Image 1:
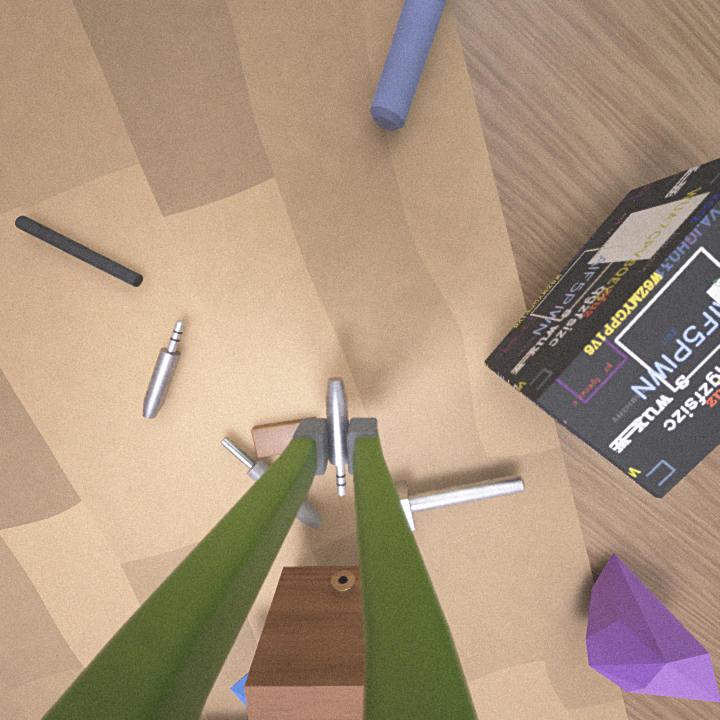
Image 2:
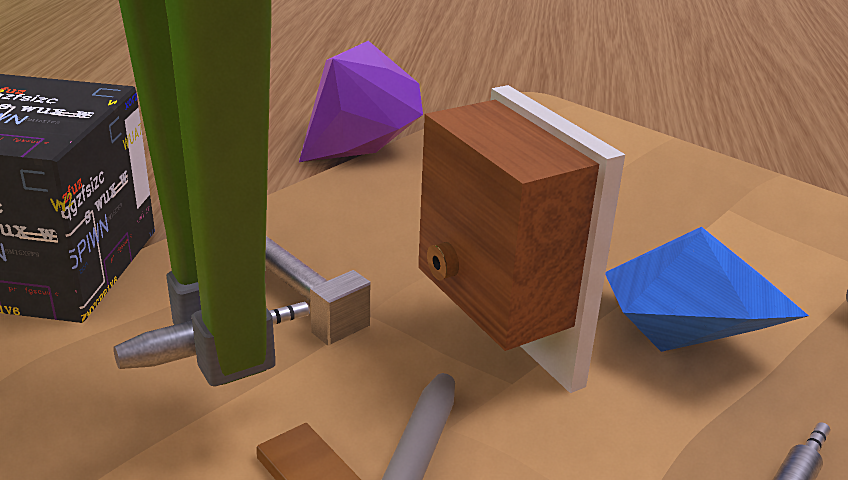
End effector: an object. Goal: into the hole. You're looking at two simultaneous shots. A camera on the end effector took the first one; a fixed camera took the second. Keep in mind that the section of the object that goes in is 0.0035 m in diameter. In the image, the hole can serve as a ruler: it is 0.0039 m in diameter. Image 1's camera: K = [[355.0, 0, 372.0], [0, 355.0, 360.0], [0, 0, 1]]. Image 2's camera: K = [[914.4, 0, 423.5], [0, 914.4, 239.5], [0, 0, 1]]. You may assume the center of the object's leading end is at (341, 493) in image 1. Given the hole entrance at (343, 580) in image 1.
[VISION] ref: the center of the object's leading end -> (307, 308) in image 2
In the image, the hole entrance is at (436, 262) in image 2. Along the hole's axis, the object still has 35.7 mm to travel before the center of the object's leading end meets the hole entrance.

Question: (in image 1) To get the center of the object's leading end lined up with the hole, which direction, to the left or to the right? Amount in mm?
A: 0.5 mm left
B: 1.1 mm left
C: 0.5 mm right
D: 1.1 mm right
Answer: B

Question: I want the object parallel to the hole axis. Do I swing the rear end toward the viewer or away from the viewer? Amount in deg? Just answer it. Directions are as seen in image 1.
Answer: away, 2 degrees

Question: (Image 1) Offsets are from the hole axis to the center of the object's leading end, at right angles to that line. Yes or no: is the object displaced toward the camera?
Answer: No

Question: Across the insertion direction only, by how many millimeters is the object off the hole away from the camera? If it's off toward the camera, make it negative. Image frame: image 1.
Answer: +2.9 mm
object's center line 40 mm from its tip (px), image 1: (336, 393)
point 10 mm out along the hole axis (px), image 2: (402, 272)
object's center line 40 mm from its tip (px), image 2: (141, 351)
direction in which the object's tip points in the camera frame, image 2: [0.86, -0.20, 0.47]
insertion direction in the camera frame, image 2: [0.86, -0.24, 0.45]
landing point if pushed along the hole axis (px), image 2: (434, 271)
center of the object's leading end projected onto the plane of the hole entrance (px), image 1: (345, 573)

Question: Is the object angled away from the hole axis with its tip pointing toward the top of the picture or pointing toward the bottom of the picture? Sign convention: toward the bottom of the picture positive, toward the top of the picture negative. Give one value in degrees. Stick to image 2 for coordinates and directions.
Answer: 2

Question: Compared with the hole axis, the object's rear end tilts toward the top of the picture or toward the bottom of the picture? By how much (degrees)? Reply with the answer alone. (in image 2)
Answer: up, 2 degrees
